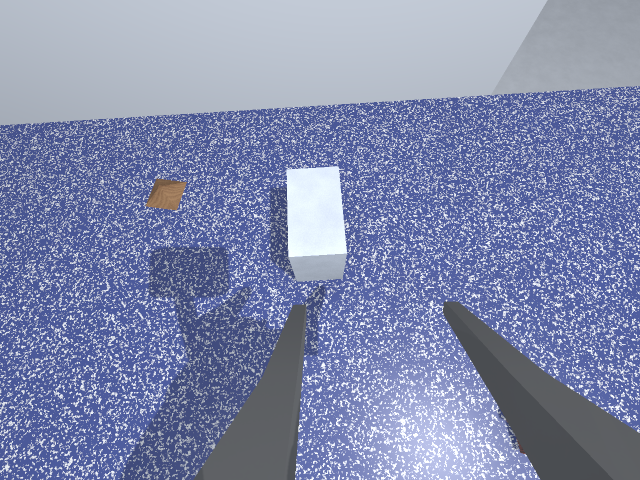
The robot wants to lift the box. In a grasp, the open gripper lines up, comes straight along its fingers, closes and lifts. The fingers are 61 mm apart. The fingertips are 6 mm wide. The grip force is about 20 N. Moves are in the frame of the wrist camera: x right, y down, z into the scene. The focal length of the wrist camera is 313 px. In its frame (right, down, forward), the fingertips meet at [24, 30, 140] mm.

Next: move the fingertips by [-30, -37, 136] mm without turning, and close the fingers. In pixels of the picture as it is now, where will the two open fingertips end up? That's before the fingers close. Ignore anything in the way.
[278, 233] and [347, 231]

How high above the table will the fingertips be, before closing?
60 mm

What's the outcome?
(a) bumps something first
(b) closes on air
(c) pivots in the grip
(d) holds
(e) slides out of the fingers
d
